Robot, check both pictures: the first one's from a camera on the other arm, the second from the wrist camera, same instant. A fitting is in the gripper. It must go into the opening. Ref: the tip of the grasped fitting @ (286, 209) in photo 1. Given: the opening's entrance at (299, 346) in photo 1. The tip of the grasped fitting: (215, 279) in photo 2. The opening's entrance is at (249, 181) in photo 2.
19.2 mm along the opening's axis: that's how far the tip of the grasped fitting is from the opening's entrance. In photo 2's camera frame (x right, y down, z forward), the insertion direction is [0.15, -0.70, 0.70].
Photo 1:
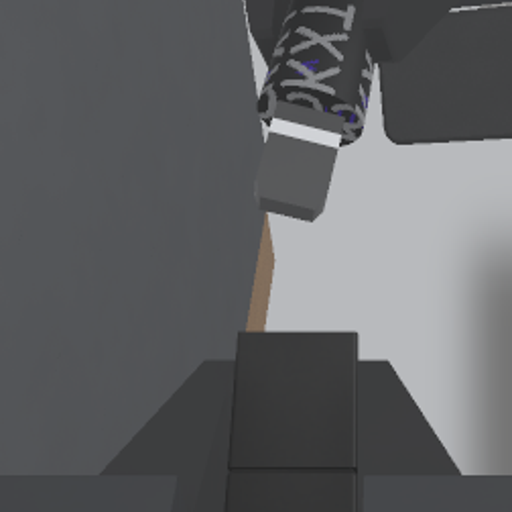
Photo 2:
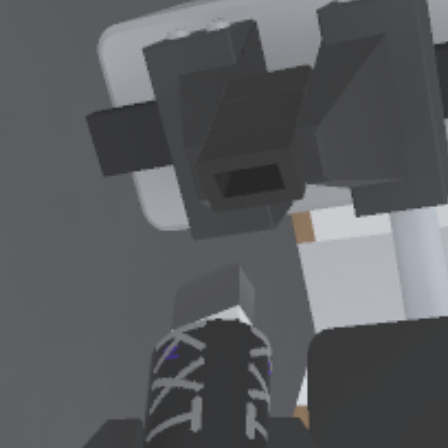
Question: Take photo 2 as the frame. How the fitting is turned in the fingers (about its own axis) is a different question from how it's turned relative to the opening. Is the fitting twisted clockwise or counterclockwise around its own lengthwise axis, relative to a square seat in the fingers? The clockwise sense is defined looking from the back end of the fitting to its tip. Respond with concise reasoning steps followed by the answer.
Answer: Across its tip, its midline runs from (192, 288) to (239, 269)
Square in the fingers, that would run from (188, 279) to (242, 279)
So it's rolled about 26° counterclockwise
So: counterclockwise
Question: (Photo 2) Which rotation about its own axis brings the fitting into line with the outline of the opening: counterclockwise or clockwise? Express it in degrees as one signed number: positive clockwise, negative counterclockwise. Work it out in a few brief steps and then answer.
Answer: Across its tip, its midline runs from (192, 288) to (239, 269)
Matched to the opening, that would run from (190, 285) to (241, 273)
So it's rolled about 10° counterclockwise
So: 10
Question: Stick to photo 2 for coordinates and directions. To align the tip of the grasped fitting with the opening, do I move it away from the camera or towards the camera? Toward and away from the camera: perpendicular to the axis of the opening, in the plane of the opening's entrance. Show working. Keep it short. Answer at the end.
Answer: Photo 2: tip at (215, 279), opening at (249, 181)
Photo 1: tip at (286, 209), opening at (299, 346)
Let g be the gap along the axis, d the offset away from photo 2's camera, and s the offset to the right in photo 2
s ≈ -0.5 mm
In photo 2 it looks 14.2 mm out along the axis: 0.59 g + 0.81 d = 14.2
In photo 1 it looks 18.4 mm out along the axis: 0.91 g + 0.34 d + 0.25 s = 18.4
Solving: g = 19.0 mm, d = 3.7 mm
So: towards
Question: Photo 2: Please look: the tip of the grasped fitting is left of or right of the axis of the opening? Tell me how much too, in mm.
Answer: 0.5 mm left
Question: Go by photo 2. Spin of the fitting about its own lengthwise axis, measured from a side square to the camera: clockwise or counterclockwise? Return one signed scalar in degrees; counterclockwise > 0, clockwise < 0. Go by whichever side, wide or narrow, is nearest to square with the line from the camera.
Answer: 31
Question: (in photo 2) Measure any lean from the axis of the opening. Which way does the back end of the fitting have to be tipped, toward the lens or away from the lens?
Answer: Away from the lens
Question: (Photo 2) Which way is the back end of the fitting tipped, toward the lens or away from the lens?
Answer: Toward the lens
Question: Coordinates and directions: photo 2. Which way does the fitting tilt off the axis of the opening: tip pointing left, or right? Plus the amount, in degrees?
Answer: 8° left
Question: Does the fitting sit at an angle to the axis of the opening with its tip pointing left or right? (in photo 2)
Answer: left
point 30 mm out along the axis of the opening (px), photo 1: (306, 157)
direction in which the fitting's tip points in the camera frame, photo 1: [-0.17, 0.88, -0.45]
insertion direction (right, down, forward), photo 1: [0.00, 0.89, -0.46]
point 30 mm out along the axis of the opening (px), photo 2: (208, 317)
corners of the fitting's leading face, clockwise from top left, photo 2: (186, 280), (234, 261), (244, 278), (197, 296)
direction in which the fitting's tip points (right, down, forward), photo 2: [-0.01, -0.67, 0.74]
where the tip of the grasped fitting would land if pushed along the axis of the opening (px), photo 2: (240, 197)
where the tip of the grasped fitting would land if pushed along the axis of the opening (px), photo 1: (280, 337)
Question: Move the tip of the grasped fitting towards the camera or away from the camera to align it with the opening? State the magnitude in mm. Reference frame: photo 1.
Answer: 2.5 mm away
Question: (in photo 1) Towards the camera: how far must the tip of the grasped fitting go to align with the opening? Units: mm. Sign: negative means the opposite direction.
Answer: -2.5
